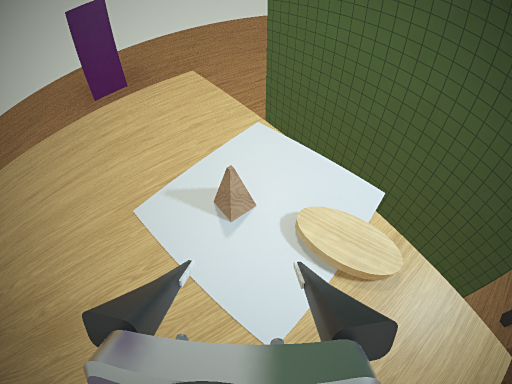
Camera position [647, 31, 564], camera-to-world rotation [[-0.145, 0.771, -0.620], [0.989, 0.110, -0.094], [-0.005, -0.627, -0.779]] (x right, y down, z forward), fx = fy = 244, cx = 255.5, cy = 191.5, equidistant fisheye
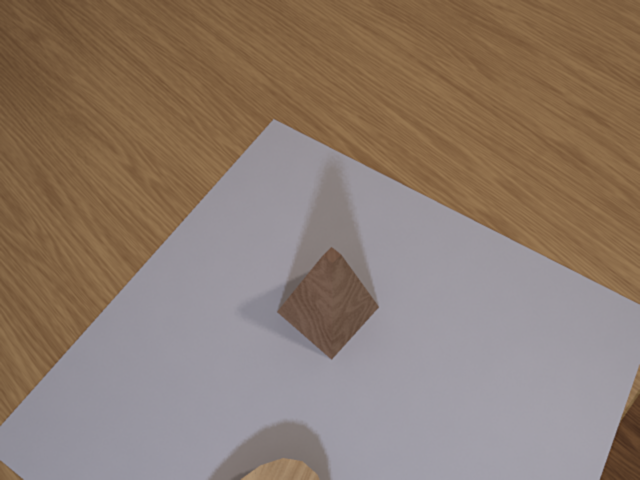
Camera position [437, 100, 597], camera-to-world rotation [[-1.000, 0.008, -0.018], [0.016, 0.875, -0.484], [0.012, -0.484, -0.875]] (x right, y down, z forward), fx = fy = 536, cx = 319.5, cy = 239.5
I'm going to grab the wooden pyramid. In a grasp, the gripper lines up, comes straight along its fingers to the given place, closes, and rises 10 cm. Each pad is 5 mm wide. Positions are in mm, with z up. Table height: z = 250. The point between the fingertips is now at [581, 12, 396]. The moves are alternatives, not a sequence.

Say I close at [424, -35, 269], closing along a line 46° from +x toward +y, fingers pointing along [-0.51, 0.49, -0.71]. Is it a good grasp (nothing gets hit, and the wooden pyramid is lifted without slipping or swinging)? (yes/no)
yes

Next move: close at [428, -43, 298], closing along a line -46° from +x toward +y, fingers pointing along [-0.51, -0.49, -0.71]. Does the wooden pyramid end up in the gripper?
Yes.

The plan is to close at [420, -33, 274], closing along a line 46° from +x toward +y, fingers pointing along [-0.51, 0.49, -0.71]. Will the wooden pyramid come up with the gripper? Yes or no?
Yes

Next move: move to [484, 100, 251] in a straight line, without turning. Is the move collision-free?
No

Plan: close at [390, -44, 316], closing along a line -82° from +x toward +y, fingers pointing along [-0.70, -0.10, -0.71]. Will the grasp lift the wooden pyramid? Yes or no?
No

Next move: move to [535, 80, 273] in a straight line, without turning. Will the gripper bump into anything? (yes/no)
no

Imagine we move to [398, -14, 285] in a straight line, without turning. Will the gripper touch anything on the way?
Yes.

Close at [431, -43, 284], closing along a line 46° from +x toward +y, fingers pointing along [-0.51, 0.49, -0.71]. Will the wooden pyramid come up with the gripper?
Yes.

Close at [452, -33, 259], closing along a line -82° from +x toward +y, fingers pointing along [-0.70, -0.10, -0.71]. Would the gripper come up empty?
Yes

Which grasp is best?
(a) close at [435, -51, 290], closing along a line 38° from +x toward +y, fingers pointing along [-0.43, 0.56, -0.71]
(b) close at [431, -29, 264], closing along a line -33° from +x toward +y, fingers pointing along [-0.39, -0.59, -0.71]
(b)

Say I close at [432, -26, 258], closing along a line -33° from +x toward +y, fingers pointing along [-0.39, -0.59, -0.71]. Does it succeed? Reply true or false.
true

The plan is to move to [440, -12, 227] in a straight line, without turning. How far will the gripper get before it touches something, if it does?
About 190 mm
